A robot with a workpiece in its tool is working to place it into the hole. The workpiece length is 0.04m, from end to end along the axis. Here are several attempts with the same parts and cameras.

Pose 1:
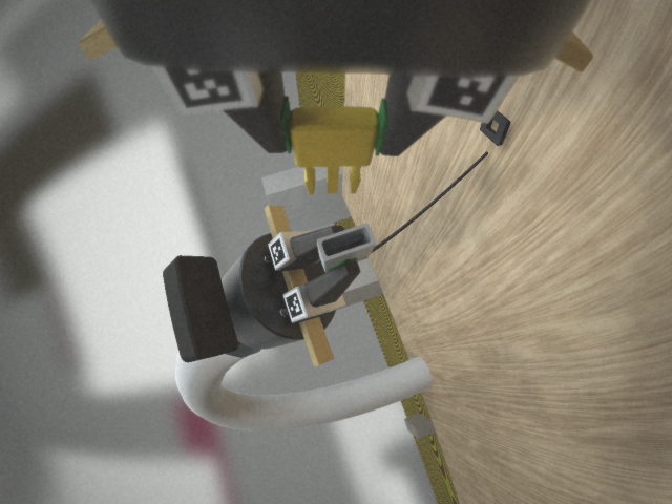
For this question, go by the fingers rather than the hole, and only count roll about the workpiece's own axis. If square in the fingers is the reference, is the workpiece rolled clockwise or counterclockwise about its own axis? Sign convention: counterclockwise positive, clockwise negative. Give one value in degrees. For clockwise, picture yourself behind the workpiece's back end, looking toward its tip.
3
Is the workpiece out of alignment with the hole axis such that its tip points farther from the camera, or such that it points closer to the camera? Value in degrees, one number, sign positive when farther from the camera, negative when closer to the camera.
0
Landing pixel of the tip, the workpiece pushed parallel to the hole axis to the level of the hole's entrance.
(332, 209)

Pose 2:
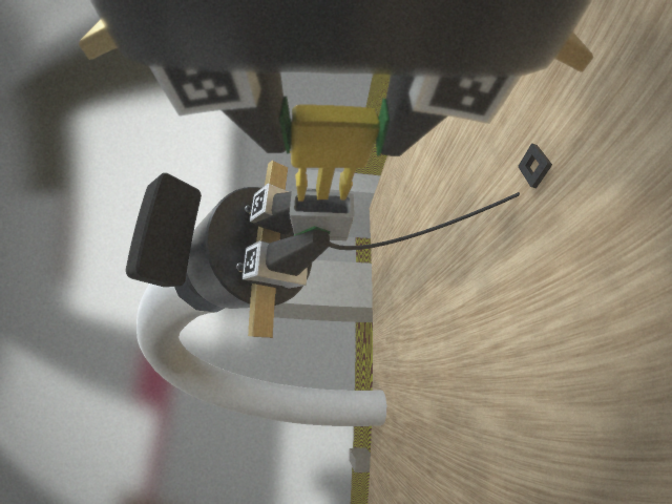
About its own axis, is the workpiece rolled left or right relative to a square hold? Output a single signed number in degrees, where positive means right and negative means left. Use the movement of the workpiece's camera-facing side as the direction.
8
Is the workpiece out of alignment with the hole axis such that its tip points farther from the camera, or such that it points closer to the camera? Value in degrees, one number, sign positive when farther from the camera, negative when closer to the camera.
-4
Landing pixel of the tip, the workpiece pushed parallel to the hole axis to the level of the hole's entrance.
(321, 196)

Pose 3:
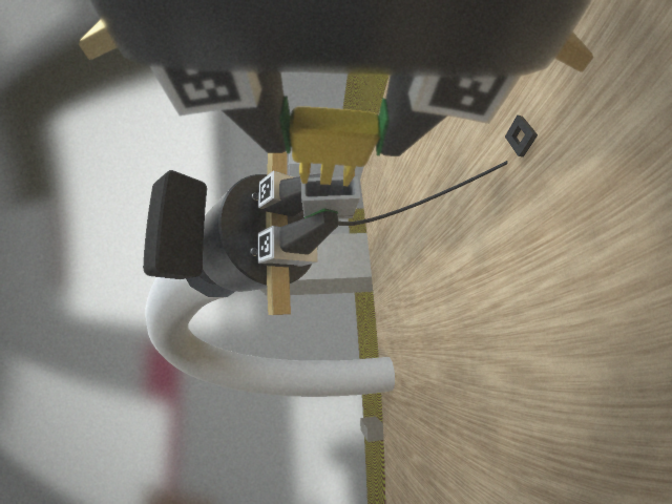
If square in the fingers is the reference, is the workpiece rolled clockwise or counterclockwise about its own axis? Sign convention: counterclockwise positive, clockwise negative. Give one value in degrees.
0
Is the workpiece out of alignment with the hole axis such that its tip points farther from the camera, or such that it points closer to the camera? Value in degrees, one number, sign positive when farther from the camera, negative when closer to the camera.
4
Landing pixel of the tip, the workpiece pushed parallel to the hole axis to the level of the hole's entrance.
(324, 186)

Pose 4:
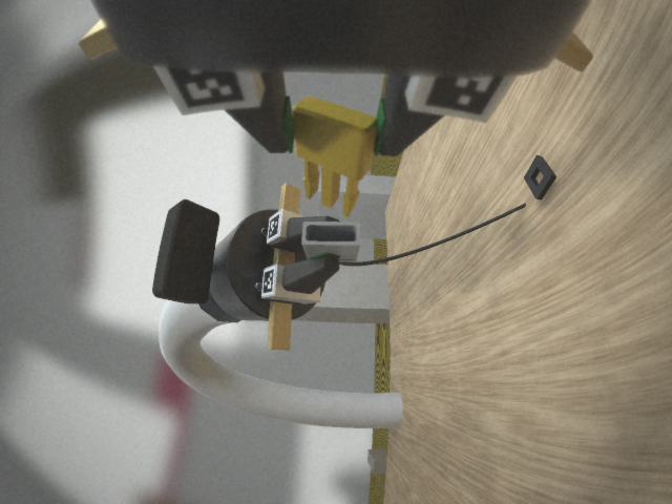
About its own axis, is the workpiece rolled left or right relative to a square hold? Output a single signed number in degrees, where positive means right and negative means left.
-29
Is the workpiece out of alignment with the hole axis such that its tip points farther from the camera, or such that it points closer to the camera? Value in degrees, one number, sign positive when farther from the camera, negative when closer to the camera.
-11
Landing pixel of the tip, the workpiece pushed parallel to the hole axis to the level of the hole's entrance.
(331, 219)
